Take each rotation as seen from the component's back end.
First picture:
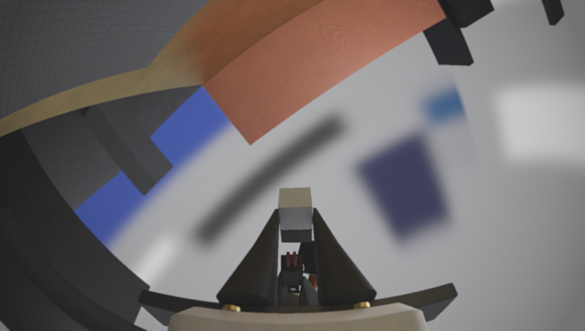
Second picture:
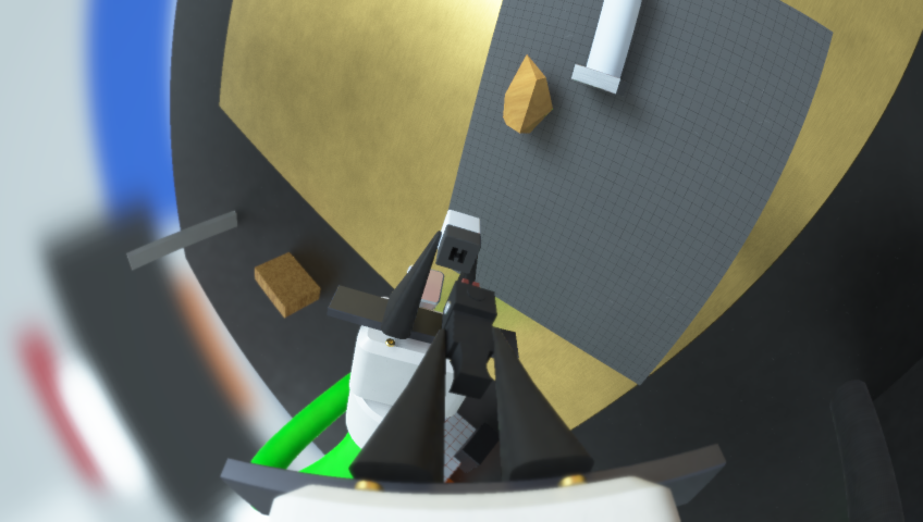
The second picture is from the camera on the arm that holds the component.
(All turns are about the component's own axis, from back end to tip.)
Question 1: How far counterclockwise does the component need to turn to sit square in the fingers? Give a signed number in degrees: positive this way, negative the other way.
22.6

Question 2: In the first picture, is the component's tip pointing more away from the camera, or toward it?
toward

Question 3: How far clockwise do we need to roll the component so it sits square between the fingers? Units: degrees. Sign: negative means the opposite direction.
-22.6
